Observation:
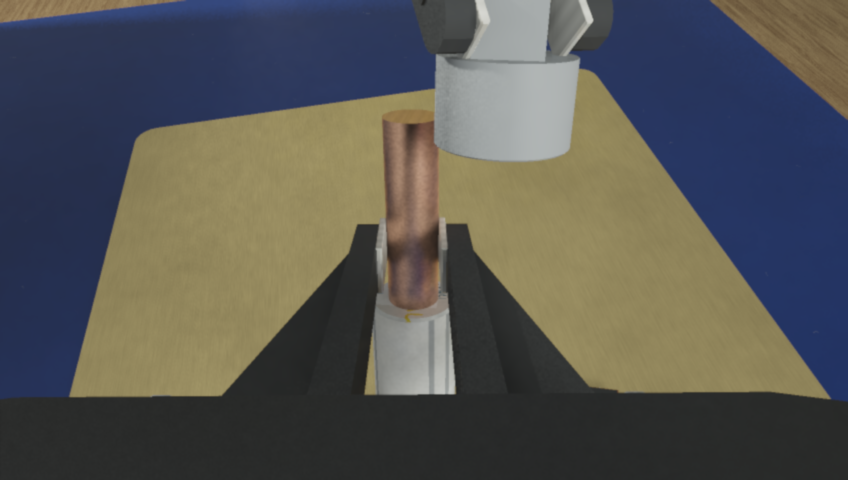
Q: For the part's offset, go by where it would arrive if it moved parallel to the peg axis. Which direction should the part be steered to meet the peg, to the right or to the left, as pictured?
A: It should be steered to the left.

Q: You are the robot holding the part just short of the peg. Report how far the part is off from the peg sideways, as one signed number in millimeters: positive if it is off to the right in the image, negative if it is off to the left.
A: +15.8 mm

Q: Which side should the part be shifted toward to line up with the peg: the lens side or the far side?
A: the far side

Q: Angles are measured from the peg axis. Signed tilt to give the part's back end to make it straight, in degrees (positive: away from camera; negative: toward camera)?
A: -3°

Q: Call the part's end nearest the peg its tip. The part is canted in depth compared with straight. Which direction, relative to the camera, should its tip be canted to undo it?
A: Away from the camera

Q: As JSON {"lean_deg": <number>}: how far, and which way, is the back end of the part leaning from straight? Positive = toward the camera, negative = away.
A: {"lean_deg": -3}
